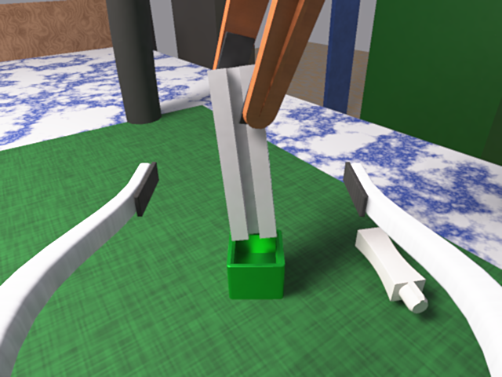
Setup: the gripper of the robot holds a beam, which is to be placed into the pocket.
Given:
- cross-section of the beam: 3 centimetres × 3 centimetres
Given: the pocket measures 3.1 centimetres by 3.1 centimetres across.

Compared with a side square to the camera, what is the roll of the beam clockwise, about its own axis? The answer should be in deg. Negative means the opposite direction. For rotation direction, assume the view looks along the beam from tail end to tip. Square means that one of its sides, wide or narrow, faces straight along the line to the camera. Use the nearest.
5
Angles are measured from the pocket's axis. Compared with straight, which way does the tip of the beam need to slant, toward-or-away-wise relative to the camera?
Away from the camera
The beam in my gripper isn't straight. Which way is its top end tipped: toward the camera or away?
Away from the camera.
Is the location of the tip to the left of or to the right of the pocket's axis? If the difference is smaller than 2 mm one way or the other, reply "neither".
neither
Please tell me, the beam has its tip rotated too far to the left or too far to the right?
Too far to the right.
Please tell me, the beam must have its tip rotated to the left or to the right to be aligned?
To the left.
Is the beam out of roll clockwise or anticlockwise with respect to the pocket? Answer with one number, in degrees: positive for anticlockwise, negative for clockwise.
-1
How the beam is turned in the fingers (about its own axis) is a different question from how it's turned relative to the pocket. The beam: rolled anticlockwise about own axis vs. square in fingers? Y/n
no
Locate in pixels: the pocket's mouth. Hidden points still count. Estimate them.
(255, 246)
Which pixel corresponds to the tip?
(254, 229)
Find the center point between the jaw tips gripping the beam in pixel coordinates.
(237, 108)
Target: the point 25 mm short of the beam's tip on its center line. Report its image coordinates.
(250, 196)
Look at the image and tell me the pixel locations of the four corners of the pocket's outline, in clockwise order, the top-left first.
(235, 233), (275, 233), (278, 261), (233, 261)
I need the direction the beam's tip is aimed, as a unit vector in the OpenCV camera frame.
[0.12, 0.95, 0.29]
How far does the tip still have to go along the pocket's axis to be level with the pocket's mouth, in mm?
16.0 mm
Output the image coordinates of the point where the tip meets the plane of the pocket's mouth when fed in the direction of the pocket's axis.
(255, 246)
